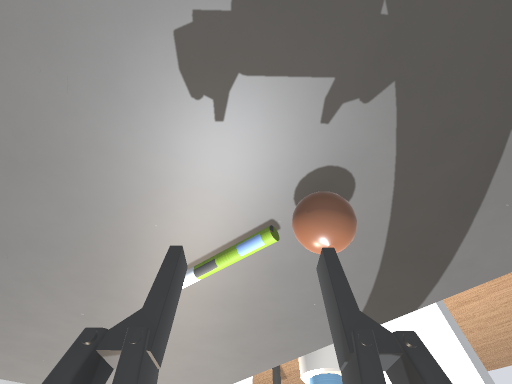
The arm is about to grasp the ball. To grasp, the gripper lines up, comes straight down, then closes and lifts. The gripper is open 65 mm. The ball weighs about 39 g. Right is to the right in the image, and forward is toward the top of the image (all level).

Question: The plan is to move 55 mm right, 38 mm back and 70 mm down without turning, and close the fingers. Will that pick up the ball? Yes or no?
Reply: Yes

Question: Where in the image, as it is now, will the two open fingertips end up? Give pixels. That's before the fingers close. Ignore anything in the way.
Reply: (281, 216) and (361, 217)

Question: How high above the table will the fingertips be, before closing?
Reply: 21 mm

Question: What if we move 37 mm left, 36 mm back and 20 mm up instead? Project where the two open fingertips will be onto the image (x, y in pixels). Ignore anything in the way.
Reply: (115, 333) and (243, 334)
